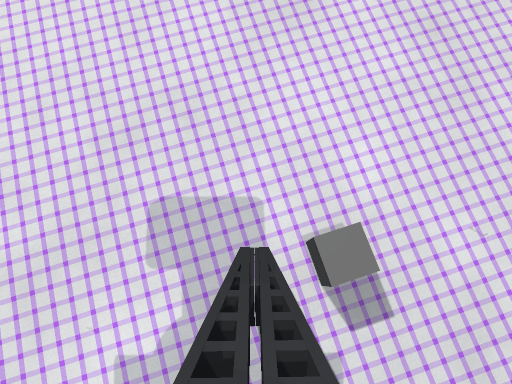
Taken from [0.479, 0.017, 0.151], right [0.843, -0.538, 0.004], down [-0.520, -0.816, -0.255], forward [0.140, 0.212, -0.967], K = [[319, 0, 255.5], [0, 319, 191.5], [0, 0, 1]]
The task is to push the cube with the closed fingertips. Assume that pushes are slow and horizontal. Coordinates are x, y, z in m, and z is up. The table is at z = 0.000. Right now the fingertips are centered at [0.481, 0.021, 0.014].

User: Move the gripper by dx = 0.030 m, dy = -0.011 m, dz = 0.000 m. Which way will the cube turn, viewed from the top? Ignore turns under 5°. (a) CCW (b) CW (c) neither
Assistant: b
